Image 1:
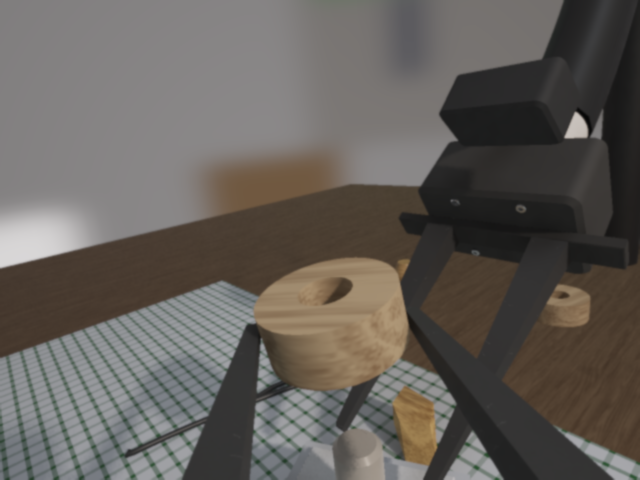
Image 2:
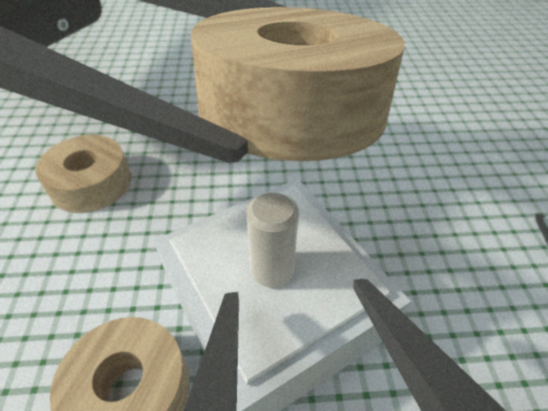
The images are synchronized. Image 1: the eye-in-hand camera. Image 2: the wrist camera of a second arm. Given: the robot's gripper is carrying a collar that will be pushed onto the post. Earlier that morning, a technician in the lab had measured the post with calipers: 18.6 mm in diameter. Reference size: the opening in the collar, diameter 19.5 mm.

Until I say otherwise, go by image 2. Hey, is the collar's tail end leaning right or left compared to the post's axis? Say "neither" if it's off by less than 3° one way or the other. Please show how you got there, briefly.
Bottom at (292, 112)
20 mm back along its center line: (297, 34)
If it were straight, that would be at (296, 39)
The difference has a component of 1.5 px right
At about 4.23 px/mm, that's 1.5 / 4.23 = 0.4 mm
Its tail end leans asin(0.4 / 20) = 1° that way, so its bottom points left
Final answer: neither
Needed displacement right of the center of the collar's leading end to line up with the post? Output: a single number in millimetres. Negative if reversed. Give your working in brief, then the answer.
Bottom at (292, 112), post at (272, 207)
Gap along the axis ≈ 40.0 mm
Pushed straight on, it lands at (287, 209)
Its miss has a component of 14.8 px right
Scale that way ≈ 2.86 px/mm
Offset = 14.8 / 2.86 = 5.2 mm
Final answer: -5.2
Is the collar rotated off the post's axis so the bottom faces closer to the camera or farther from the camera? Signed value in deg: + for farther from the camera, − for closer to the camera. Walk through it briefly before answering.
If it were straight, the collar would be seen about 55° from end-on
It's seen about 65° from end-on
Its tail end leans 65 - 55 = 10° farther from the camera, so its bottom points closer to the camera
Final answer: -10
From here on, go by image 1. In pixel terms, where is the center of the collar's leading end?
(338, 340)
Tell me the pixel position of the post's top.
(356, 442)
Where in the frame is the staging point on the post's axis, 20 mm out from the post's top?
(351, 396)
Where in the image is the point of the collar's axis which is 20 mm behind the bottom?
(325, 291)
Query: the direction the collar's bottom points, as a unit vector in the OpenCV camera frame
[0.25, 0.91, 0.32]
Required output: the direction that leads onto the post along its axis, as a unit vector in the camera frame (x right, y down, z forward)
[0.11, 0.96, 0.25]
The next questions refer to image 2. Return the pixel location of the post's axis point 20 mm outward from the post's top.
(273, 165)
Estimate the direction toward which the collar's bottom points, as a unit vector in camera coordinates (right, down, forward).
[-0.04, 0.77, 0.64]
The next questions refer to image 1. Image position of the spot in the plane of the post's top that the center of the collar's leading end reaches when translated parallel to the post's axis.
(348, 434)
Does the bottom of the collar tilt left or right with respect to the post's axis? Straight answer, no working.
right
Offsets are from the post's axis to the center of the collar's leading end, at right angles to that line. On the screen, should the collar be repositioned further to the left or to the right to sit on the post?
It should be repositioned further to the right.
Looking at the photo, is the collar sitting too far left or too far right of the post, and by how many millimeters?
Too far left, 2.7 mm
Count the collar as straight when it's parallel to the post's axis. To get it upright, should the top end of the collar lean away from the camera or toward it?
away
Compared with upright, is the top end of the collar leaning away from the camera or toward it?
toward
